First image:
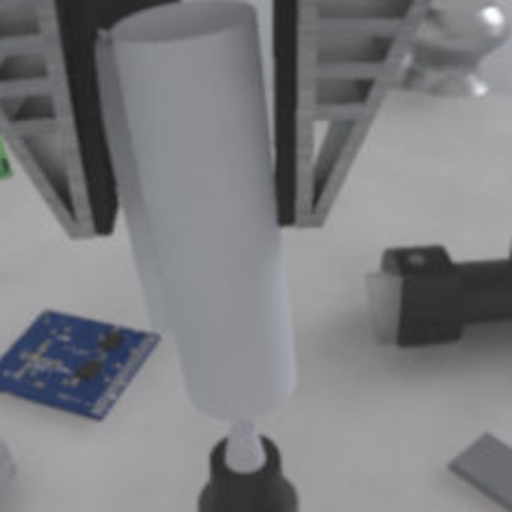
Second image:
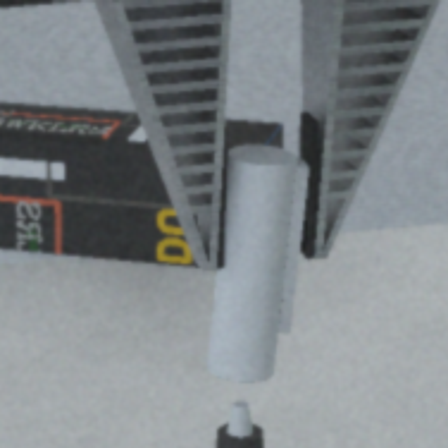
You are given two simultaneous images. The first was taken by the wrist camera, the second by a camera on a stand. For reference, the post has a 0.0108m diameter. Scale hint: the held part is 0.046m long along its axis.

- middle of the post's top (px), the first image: (242, 426)
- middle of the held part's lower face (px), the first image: (241, 383)
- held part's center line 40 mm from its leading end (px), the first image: (191, 73)
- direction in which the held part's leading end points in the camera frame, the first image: [0.08, 0.78, 0.62]
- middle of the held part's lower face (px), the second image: (240, 370)
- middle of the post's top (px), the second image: (240, 404)
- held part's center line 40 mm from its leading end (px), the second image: (260, 182)
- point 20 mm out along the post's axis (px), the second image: (242, 313)
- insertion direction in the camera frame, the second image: [0.02, 0.88, 0.47]
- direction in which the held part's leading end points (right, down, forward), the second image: [-0.06, 0.89, 0.45]
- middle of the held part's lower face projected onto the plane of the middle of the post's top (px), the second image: (239, 404)
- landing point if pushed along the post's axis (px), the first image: (244, 425)
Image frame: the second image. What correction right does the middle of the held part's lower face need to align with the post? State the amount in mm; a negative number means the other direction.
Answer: 0
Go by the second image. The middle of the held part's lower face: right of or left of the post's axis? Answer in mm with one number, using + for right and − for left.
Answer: 0
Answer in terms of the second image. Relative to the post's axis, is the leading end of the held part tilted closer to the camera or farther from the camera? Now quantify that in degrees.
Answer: closer, 1°
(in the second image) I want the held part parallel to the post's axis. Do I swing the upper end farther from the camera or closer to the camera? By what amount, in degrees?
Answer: closer, 1°
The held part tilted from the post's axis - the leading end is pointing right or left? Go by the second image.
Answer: left
